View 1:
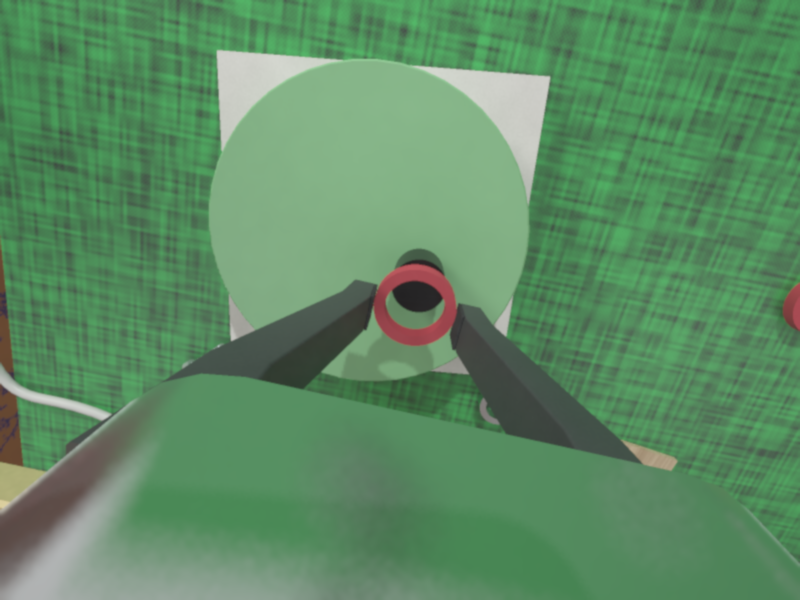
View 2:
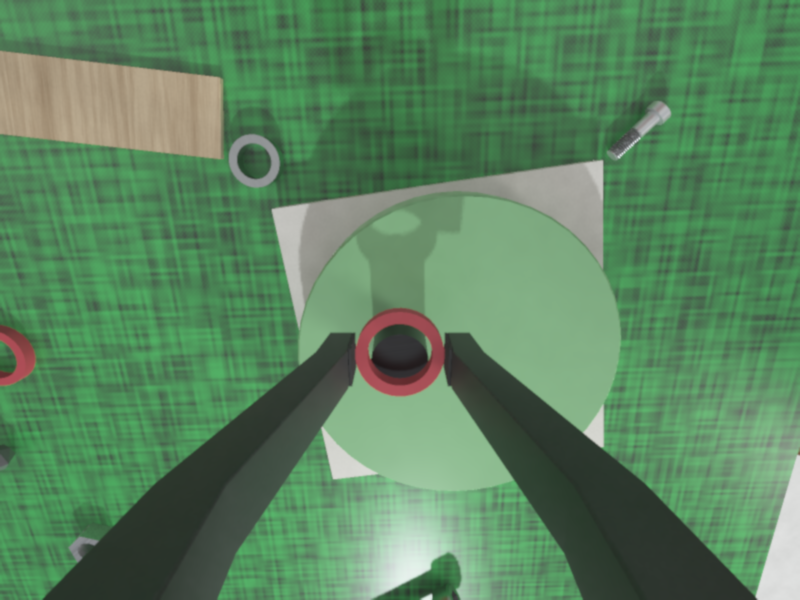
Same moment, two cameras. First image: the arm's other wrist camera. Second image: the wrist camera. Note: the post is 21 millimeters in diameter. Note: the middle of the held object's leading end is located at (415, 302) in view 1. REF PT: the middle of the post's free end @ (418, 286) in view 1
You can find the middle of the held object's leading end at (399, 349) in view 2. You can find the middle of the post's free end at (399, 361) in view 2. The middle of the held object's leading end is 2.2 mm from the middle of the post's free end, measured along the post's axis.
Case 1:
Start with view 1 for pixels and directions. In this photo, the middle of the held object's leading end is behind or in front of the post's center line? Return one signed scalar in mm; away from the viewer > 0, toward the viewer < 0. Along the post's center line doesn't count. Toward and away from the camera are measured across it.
6

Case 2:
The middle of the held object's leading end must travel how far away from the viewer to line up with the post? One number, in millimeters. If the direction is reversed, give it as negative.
-6

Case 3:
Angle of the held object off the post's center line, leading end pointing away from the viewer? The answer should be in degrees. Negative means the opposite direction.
-4

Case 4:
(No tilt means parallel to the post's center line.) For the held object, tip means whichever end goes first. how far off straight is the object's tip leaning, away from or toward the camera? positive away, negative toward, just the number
-4°
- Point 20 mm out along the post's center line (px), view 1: (418, 303)
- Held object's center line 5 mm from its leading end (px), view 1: (414, 307)
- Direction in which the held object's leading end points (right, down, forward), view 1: [0.06, -0.38, 0.92]
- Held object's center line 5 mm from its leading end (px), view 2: (399, 353)
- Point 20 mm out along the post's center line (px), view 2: (399, 388)
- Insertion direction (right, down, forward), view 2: [0.00, -0.30, 0.96]
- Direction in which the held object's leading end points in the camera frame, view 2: [0.00, -0.22, 0.98]
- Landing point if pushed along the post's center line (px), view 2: (399, 346)
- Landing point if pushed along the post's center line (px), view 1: (415, 300)
